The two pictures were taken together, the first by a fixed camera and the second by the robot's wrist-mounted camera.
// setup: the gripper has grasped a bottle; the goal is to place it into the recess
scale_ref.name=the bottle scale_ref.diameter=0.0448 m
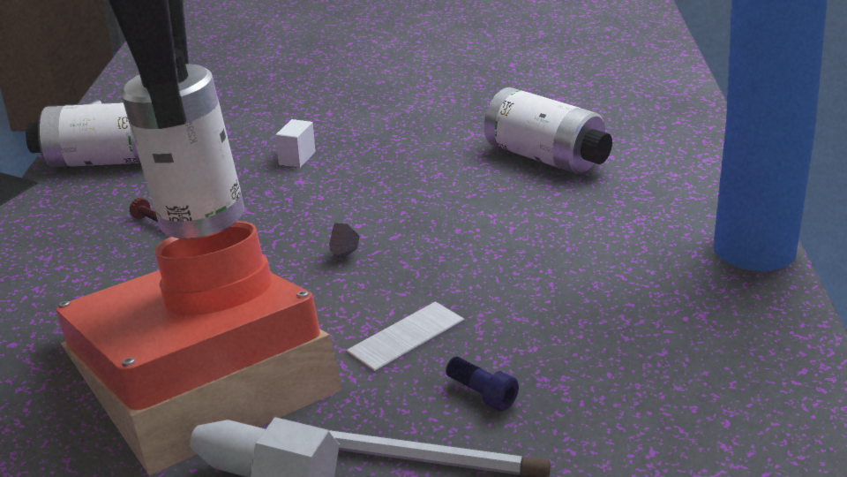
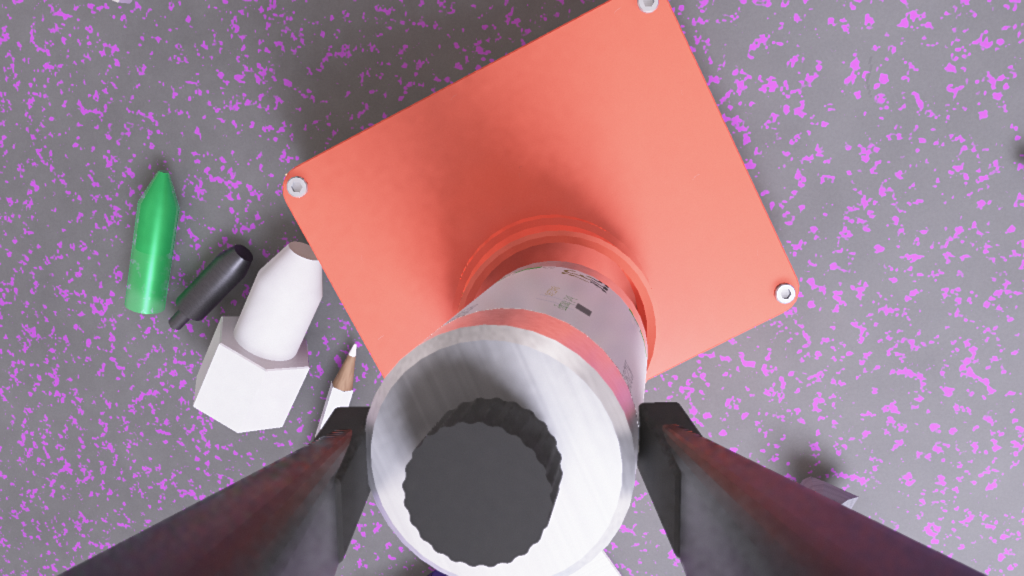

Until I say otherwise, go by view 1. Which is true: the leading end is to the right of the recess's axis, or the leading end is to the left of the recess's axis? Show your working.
Leading end at (203, 219), recess at (205, 239)
Gap along the axis ≈ 11.3 mm
Pushed straight in, it lands at (208, 239)
Its miss has a component of 2.6 px to the right
Scale that way ≈ 1.93 px/mm
Offset = 2.6 / 1.93 = 1.3 mm
So: Right
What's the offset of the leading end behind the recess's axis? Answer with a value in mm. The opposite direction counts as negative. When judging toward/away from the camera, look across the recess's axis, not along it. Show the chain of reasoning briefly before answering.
View 1: leading end at (203, 219), recess at (205, 239)
View 2: leading end at (557, 348), recess at (558, 333)
Let g be the gap along the axis, d the offset away from view 1's camera, and s the offset to the right in view 1
s ≈ 1.3 mm
In view 1 it looks 10.5 mm out along the axis: 0.96 g + 0.29 d = 10.5
In view 2 it looks -1.4 mm across the axis (right is positive): 0.99 d - 0.14 s = -1.4
Solving: g = 11.3 mm, d = -1.2 mm
So: -1.2
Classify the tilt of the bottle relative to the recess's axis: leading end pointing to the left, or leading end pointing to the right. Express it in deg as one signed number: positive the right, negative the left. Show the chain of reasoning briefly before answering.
Leading end at (203, 219)
50 mm back along its center line: (179, 132)
If it were straight, that would be at (180, 127)
The difference has a component of 1.7 px to the left
At about 2.02 px/mm, that's 1.7 / 2.02 = 0.8 mm
Its rear end leans asin(0.8 / 50) = 1° that way, so its leading end points to the right
So: 1
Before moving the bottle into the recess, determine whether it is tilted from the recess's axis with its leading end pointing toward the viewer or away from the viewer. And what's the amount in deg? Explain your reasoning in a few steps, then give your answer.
If it were straight, the bottle would be seen about 74° from end-on
It's seen about 63° from end-on
Its rear end leans 74 - 63 = 11° toward the viewer, so its leading end points away from the viewer
So: 11° away
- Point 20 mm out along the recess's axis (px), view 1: (196, 203)
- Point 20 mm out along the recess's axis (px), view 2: (563, 350)
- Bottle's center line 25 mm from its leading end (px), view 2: (542, 375)
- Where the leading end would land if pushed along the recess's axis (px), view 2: (554, 338)
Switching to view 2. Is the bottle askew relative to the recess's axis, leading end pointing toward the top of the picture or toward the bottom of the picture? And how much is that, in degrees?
1° up
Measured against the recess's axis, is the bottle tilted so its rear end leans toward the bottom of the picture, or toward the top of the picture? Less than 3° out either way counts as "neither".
neither
